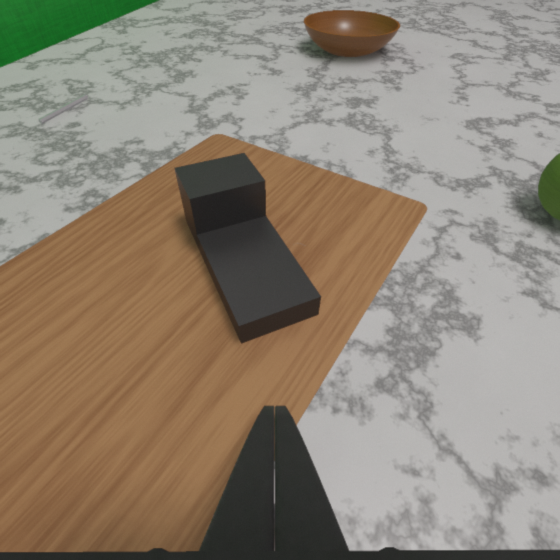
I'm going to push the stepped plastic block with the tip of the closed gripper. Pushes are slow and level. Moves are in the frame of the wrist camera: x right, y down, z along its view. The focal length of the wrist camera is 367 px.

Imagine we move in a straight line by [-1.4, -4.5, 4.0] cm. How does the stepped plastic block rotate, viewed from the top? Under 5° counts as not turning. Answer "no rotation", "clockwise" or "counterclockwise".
no rotation

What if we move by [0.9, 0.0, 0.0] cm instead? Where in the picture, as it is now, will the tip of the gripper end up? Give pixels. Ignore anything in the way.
[296, 414]
